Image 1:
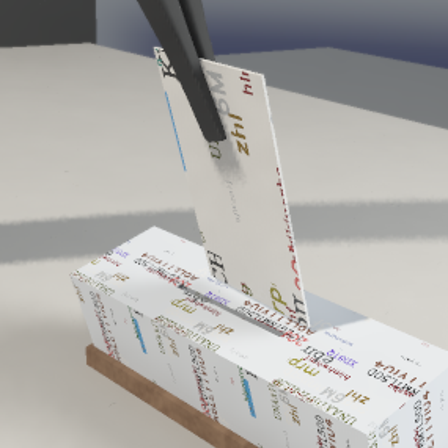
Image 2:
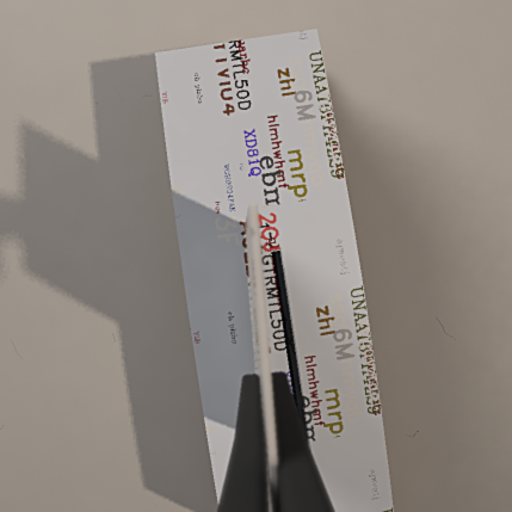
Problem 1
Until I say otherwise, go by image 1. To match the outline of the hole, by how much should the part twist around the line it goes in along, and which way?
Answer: Anticlockwise, 4°.

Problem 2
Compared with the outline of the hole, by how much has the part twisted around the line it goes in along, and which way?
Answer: Clockwise, 4°.

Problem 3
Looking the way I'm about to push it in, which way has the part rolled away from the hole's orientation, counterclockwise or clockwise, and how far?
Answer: Clockwise, 4°.

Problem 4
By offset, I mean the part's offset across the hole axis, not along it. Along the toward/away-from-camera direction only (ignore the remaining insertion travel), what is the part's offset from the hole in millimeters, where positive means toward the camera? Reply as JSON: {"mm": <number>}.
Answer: {"mm": 1.8}

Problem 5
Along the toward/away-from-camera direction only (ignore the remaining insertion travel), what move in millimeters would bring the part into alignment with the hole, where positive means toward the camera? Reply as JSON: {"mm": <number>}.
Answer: {"mm": -1.8}

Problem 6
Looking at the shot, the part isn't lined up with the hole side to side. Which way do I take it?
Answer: Left

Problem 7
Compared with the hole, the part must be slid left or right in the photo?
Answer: Left
